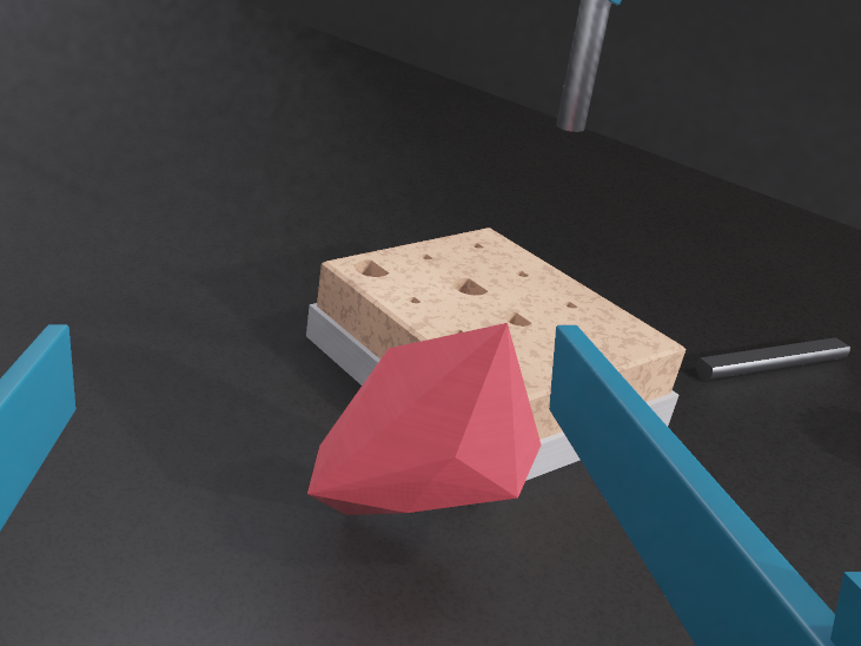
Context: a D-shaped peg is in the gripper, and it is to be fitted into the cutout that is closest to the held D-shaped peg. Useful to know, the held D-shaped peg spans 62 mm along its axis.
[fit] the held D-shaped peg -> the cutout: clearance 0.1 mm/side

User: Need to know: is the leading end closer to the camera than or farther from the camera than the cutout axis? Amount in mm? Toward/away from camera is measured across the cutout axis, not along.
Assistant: closer, 1.3 mm
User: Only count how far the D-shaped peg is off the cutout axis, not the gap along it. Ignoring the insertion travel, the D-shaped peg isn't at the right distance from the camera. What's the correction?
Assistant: Move it farther from the camera.
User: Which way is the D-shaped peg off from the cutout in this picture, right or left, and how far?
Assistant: Right, 1.8 mm
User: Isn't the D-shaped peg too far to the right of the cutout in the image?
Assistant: Yes
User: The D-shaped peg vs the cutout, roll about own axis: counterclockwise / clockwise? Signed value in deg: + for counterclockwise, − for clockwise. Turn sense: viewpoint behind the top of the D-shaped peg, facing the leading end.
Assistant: -21.2
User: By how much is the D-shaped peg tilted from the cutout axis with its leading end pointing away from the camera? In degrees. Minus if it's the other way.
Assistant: +1.4
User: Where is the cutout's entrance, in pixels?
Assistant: (518, 319)
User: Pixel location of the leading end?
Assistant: (571, 126)
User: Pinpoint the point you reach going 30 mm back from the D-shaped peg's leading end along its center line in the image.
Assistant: (594, 11)
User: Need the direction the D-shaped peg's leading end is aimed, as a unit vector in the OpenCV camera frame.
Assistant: [-0.06, 0.82, 0.57]
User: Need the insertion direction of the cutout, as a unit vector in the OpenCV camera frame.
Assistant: [-0.09, 0.83, 0.55]
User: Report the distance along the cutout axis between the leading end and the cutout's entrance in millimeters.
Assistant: 61.1 mm
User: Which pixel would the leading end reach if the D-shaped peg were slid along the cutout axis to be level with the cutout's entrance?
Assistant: (523, 322)
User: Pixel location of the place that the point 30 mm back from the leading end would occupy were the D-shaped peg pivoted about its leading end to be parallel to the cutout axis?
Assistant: (599, 11)
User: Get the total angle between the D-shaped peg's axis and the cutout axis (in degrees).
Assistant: 2.4 deg
